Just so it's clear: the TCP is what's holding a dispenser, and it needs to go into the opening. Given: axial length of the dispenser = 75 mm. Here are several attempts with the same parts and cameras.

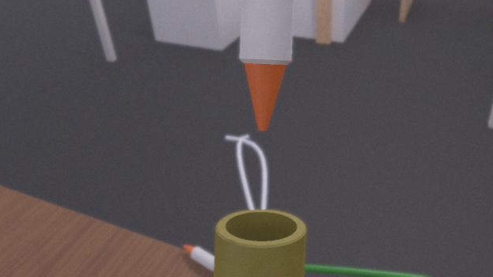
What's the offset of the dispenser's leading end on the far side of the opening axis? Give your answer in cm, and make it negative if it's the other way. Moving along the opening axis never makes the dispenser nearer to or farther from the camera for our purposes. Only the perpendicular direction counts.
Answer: 0.20
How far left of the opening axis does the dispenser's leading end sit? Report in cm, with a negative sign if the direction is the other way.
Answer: 0.07
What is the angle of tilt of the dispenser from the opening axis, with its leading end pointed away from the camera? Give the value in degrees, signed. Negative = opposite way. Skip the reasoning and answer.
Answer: 0
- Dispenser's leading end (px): (262, 130)
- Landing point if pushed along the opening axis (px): (258, 221)

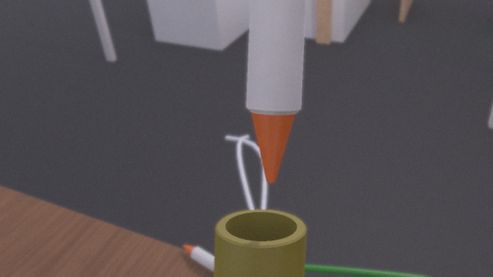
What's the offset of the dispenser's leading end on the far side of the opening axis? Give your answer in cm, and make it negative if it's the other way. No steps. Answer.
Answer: -0.37
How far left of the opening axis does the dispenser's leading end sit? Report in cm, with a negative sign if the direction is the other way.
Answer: -0.16
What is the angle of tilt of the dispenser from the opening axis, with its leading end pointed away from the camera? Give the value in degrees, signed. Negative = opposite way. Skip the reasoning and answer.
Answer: 0
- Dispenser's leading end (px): (270, 181)
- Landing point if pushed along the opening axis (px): (268, 232)

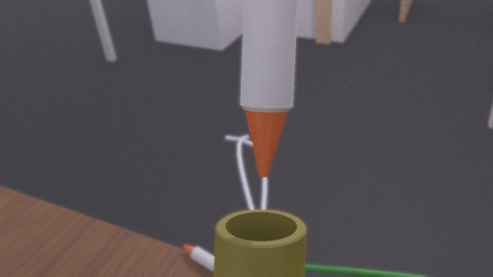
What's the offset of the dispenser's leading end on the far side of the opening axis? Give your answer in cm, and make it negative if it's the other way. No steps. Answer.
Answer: 0.00
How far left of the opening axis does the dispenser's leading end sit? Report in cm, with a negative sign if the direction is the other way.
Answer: 0.00
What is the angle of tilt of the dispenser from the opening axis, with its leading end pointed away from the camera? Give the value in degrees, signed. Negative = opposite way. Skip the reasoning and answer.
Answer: 0
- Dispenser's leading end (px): (263, 176)
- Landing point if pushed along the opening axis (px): (261, 225)

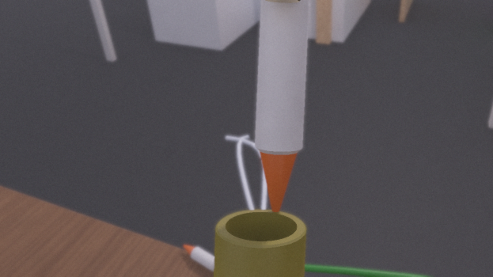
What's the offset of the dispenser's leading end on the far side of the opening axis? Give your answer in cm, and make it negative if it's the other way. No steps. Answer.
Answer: 0.90
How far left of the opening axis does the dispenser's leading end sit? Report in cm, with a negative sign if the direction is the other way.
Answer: -0.33
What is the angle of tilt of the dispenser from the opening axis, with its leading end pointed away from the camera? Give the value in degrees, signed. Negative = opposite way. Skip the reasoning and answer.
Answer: 0
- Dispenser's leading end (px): (275, 210)
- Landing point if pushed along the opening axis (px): (275, 211)

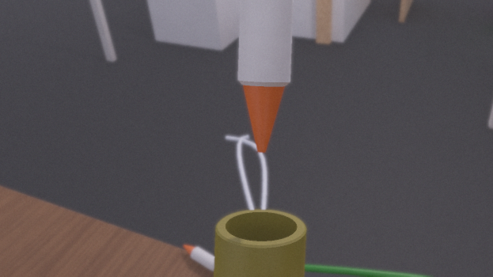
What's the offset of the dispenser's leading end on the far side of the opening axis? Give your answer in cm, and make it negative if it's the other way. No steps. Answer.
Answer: 0.09
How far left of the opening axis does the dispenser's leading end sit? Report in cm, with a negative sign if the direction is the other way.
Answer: 0.07
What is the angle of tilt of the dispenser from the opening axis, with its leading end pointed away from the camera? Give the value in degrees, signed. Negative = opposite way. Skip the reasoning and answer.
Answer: 0
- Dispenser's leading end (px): (261, 151)
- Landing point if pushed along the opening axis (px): (258, 223)
